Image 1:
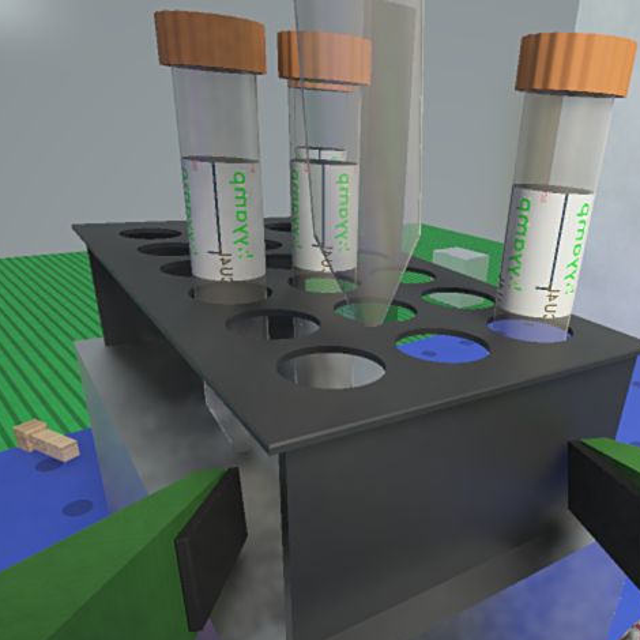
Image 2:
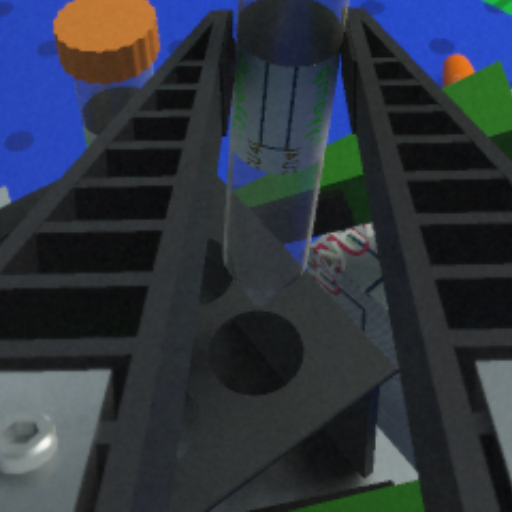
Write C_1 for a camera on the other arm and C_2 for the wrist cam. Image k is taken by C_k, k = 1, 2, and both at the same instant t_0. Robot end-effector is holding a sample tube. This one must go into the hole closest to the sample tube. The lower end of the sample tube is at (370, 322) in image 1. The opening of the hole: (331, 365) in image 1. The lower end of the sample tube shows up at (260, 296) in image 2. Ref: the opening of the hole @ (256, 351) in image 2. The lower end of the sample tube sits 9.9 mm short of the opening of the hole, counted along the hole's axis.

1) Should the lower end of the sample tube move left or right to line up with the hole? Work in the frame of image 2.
left
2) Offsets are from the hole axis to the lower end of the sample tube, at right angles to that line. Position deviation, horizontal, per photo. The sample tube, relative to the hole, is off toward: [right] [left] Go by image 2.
Right
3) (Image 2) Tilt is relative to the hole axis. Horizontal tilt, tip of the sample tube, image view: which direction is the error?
Left
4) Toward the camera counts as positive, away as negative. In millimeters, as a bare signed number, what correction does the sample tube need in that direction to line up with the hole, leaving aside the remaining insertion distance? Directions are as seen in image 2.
7.3
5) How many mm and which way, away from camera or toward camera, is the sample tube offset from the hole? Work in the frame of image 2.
7.3 mm away from the camera.
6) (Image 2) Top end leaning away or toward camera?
toward
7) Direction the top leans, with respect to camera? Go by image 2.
Toward the camera.
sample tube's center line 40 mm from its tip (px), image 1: (361, 75)
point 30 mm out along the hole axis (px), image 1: (332, 205)
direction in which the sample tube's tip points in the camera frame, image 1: [0.00, 0.85, 0.53]
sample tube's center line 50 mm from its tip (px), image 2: (276, 150)
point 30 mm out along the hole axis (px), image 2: (251, 267)
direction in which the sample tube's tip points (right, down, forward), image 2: [-0.09, 0.76, 0.65]
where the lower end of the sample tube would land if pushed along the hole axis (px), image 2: (262, 323)
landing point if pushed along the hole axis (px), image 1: (368, 370)
